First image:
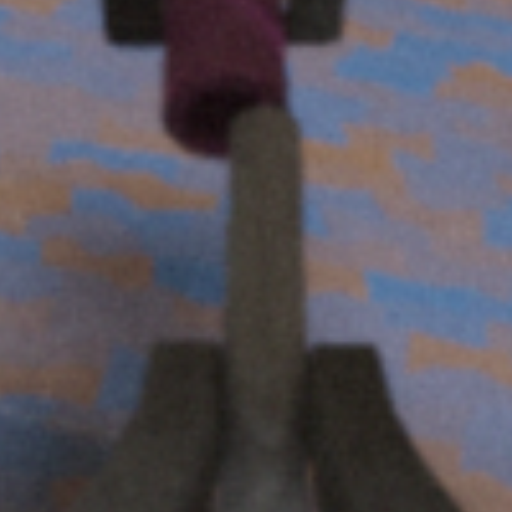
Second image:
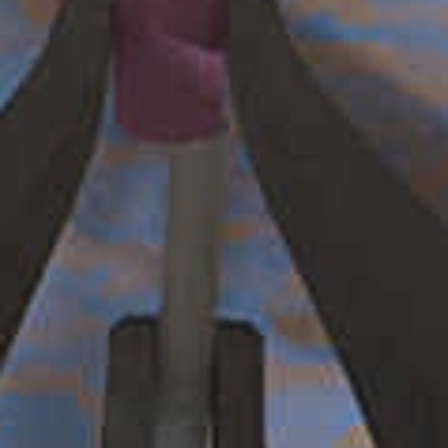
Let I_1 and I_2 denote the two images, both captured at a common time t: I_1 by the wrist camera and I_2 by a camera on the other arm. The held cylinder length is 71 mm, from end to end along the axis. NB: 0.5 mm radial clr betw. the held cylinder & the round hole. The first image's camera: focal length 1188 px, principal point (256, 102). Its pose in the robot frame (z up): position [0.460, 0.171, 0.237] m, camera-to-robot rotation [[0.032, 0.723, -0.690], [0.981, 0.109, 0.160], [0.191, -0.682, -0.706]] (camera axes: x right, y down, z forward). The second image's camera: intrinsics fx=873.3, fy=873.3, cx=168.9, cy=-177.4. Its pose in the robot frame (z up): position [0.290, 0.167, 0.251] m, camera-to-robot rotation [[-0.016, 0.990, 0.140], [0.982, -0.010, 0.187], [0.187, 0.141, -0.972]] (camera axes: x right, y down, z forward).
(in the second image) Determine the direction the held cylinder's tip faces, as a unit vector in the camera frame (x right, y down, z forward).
[0.06, -0.99, -0.13]

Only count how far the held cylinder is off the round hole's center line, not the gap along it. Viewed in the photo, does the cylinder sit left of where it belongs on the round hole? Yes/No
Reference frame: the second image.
No

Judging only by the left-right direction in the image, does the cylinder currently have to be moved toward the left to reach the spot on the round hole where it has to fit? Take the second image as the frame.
Yes

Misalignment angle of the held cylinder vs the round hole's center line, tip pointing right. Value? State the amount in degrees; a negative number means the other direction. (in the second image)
3

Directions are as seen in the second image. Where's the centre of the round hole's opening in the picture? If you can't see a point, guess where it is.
(167, 117)

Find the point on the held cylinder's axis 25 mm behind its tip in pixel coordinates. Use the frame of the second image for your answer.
(190, 271)

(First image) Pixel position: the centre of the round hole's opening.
(226, 119)

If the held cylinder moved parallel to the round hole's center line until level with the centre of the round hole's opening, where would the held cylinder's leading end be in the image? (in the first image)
(265, 123)

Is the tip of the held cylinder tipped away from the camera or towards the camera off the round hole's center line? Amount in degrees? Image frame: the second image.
0 degrees

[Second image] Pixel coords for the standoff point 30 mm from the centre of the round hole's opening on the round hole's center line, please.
(164, 296)

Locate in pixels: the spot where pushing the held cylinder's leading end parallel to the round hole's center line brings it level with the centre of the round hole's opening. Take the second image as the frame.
(200, 115)

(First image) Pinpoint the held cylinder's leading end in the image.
(266, 131)

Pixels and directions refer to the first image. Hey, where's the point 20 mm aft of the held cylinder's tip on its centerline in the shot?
(265, 255)

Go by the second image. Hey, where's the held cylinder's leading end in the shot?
(200, 123)

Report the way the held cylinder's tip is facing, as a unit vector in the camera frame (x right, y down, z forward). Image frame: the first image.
[0.01, -0.71, 0.70]

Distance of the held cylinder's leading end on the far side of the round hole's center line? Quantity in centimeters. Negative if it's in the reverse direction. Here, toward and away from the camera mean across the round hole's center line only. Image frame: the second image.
0.12
